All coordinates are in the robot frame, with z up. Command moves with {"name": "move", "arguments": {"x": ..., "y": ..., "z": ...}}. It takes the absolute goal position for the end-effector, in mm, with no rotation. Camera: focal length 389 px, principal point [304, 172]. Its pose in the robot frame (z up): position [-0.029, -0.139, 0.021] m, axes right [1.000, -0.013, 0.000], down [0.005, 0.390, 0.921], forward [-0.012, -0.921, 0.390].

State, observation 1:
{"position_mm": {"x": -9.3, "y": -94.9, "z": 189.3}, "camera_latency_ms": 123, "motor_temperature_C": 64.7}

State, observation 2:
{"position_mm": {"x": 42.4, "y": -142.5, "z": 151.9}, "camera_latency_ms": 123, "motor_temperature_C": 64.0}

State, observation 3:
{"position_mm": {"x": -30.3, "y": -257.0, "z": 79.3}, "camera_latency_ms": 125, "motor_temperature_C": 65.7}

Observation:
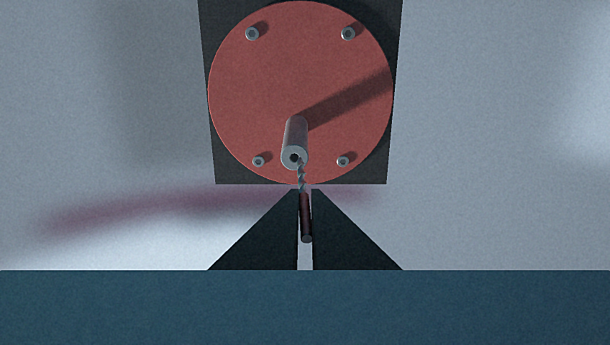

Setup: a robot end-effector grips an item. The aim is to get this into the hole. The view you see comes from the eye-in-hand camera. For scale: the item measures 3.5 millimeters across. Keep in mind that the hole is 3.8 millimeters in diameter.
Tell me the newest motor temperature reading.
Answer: 65.7 C

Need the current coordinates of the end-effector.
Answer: {"x": -30.3, "y": -257.0, "z": 79.3}

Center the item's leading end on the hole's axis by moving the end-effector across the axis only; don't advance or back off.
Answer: {"name": "move", "arguments": {"x": -32.9, "y": -257.0, "z": 79.3}}
